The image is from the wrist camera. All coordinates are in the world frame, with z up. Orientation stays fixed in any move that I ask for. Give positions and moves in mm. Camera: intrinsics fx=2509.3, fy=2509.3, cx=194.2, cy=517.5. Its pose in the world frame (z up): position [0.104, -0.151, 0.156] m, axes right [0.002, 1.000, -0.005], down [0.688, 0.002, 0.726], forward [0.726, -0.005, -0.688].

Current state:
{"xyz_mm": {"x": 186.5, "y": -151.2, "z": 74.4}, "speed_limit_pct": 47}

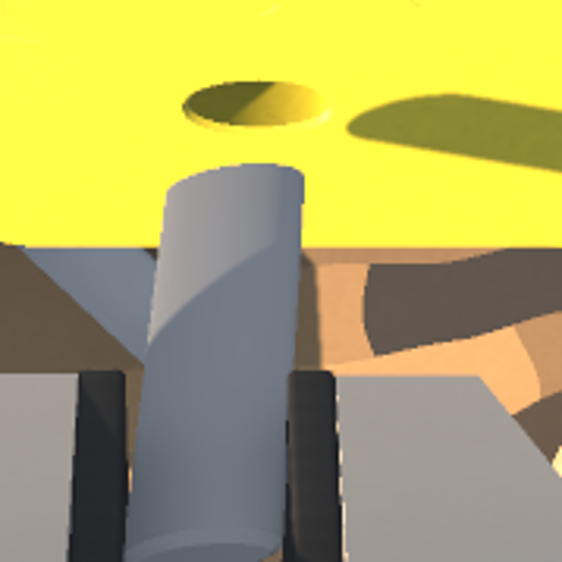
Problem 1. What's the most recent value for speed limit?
47%
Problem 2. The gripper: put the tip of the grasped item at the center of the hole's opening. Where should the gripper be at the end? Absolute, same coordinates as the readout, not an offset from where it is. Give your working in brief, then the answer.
Now at {"x": 186.5, "y": -151.2, "z": 74.4}
Move by {"x": 1.3, "y": 1.3, "z": -7.8}
x: 186.5 + 1.3 = 187.8
y: -151.2 + 1.3 = -149.9
z: 74.4 - 7.8 = 66.6
Final answer: {"x": 187.8, "y": -149.9, "z": 66.6}
